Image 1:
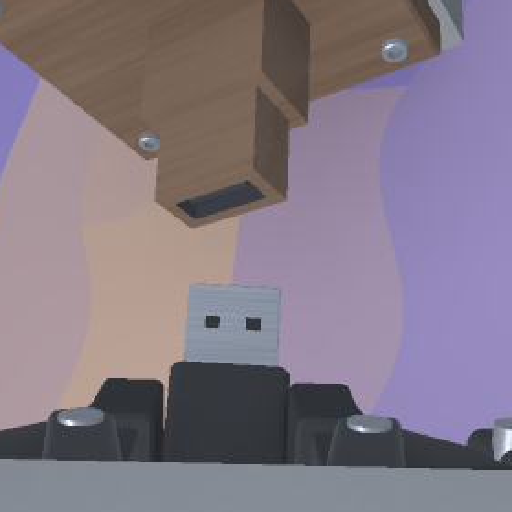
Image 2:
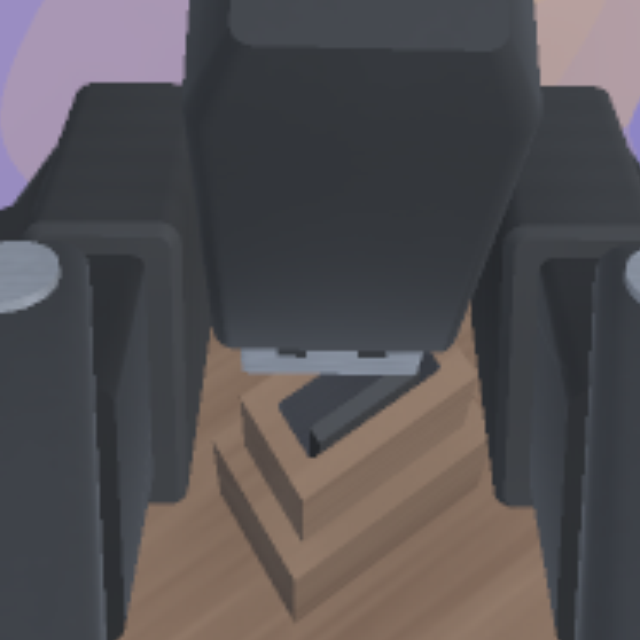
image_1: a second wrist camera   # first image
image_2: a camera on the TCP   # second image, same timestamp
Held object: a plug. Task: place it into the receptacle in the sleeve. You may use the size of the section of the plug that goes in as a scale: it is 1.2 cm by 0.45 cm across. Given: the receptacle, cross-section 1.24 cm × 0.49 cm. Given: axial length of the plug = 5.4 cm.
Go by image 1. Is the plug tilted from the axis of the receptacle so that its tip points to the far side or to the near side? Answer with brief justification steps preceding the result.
Tip at (234, 293)
20 mm back along its center line: (226, 433)
If it were straight, that would be at (228, 437)
The difference has a component of 3.5 px to the near side
At about 2.14 px/mm, that's 3.5 / 2.14 = 1.6 mm
Its rear end leans asin(1.6 / 20) = 5° that way, so its tip points to the far side
Answer: far side
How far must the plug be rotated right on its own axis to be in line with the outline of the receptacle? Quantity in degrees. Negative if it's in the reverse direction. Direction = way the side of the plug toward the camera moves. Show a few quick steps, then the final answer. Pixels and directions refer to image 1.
Across its tip, its midline runs from (189, 290) to (279, 295)
Matched to the receptacle, that would run from (198, 303) to (273, 282)
So it's rolled about 34° right
Answer: -34
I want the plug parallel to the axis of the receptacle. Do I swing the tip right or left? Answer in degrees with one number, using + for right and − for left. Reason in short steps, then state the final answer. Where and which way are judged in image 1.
Tip at (234, 293)
20 mm back along its center line: (226, 433)
If it were straight, that would be at (228, 437)
The difference has a component of 2.2 px left
At about 7.94 px/mm, that's 2.2 / 7.94 = 0.3 mm
Its rear end leans asin(0.3 / 20) = 1° that way, so its tip points right
Answer: -1
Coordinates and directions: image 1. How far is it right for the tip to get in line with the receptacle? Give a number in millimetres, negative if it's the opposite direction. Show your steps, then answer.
Tip at (234, 293), receptacle at (220, 200)
Gap along the axis ≈ 14.8 mm
Pushed straight in, it lands at (239, 195)
Its miss has a component of 18.4 px right
Scale that way ≈ 7.18 px/mm
Offset = 18.4 / 7.18 = 2.6 mm
Answer: -2.6
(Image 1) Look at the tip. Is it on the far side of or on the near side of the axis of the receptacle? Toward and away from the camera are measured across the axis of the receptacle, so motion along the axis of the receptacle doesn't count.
near side
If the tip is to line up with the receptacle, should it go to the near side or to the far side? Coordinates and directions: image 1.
far side
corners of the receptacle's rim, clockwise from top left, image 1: (174, 204), (248, 180), (267, 197), (194, 219)
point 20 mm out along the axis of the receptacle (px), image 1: (213, 333)
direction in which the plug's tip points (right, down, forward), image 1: [0.05, -0.93, 0.36]
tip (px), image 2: (329, 340)
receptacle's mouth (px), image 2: (359, 386)
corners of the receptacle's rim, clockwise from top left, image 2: (275, 404), (406, 316), (442, 368), (310, 461)
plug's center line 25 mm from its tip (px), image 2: (342, 223)
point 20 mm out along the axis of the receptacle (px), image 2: (369, 290)
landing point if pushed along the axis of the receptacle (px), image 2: (326, 406)
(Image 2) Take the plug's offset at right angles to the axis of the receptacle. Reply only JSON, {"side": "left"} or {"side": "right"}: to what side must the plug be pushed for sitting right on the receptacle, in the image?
{"side": "right"}
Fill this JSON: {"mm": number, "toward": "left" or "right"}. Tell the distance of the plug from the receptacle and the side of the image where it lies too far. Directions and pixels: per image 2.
{"mm": 2.5, "toward": "left"}
